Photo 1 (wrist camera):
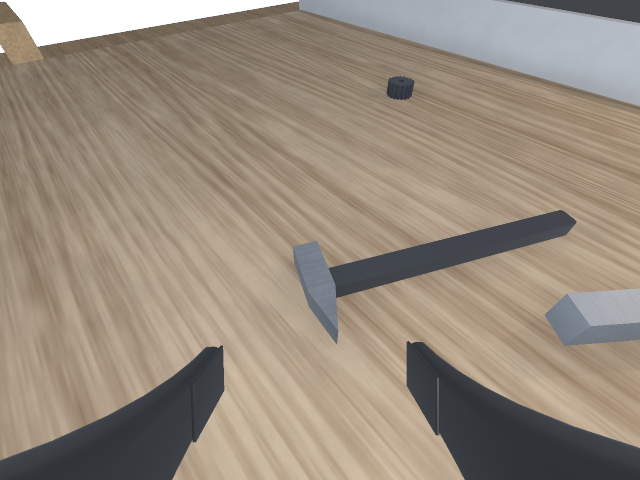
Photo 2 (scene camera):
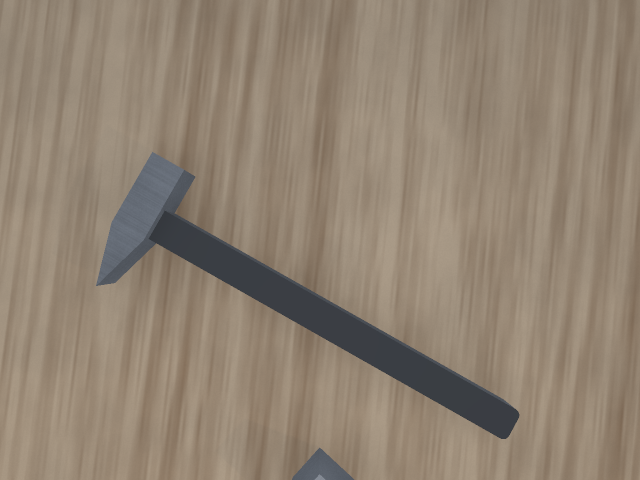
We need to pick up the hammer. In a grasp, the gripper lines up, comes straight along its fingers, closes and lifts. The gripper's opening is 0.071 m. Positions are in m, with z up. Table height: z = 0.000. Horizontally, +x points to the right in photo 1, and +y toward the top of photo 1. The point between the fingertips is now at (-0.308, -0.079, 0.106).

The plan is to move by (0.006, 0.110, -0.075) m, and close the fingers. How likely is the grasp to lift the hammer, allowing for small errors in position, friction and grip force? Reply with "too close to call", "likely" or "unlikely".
too close to call
